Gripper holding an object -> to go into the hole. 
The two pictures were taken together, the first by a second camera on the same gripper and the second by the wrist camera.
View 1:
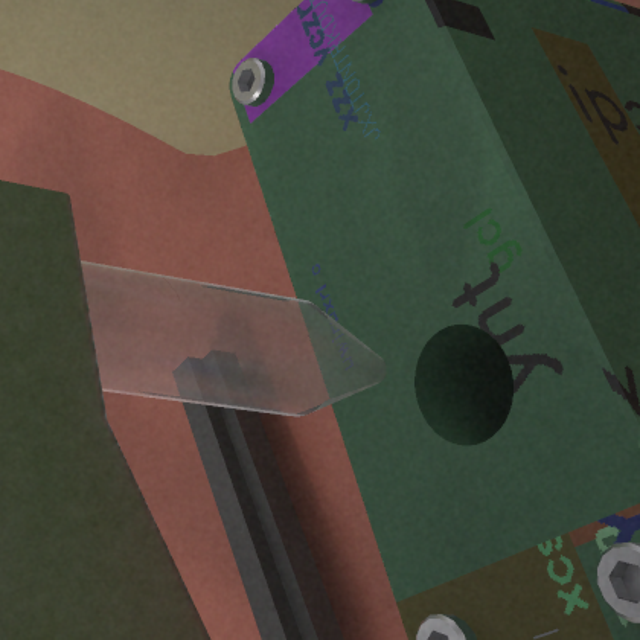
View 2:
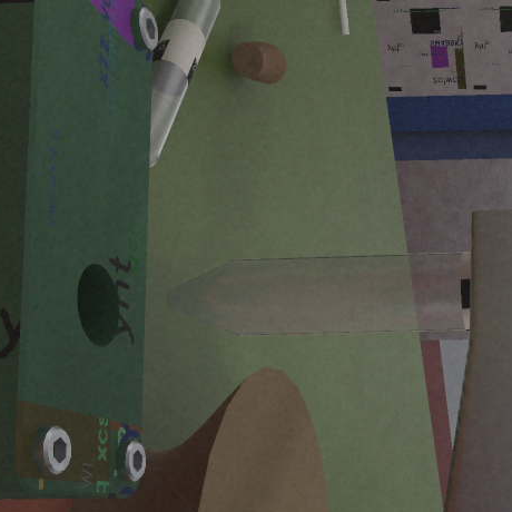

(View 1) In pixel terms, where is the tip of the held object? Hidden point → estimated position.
[375, 369]
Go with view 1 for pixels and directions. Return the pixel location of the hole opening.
[462, 384]
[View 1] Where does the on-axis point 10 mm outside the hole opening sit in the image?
[385, 372]
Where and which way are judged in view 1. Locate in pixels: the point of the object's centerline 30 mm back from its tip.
[114, 329]
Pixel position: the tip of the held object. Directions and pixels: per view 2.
[170, 299]
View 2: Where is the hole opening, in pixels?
[99, 305]
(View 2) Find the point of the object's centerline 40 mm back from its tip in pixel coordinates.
[451, 291]
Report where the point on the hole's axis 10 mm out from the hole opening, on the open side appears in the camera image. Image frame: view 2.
[168, 304]
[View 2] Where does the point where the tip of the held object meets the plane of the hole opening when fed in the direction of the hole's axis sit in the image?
[97, 301]
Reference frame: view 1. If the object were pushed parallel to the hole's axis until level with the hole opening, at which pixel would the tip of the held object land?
[455, 381]
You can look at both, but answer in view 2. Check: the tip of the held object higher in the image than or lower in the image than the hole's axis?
higher
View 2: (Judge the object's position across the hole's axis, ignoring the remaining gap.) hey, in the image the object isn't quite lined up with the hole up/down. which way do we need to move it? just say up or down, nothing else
down
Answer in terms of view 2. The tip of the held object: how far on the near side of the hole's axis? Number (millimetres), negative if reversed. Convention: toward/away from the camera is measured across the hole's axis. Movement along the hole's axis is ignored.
+0.4
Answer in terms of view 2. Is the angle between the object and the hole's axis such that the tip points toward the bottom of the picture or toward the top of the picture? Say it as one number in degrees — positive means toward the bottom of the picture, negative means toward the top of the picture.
+0.6
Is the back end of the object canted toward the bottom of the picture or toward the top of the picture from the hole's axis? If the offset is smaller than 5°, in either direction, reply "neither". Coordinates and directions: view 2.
neither
